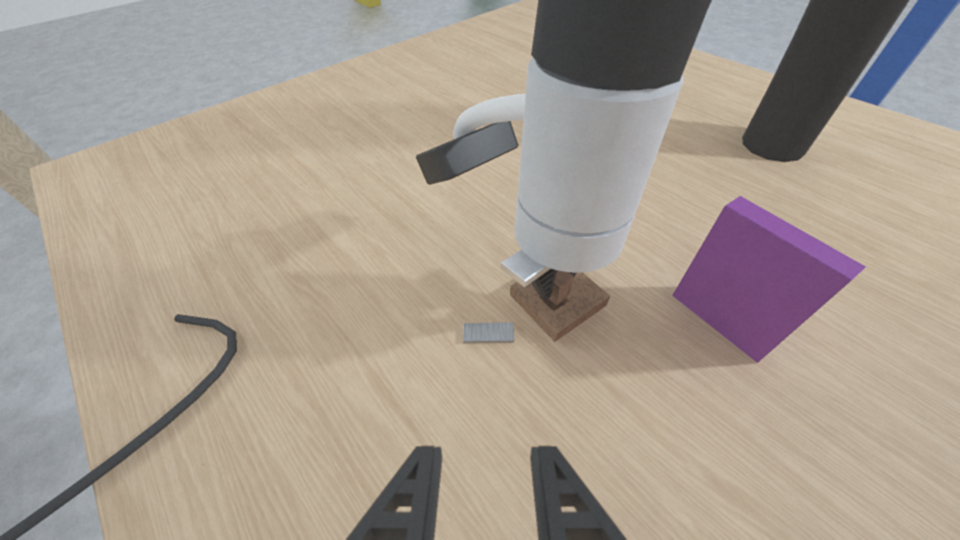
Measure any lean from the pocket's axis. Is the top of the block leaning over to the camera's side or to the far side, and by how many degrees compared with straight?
To the camera's side, 7.0 degrees.
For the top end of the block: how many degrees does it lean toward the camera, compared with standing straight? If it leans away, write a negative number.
+7.0°
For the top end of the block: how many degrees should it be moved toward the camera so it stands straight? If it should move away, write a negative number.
-7.0°
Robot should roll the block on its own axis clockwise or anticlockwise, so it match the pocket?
clockwise
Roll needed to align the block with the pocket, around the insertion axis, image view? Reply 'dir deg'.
cw 6.3
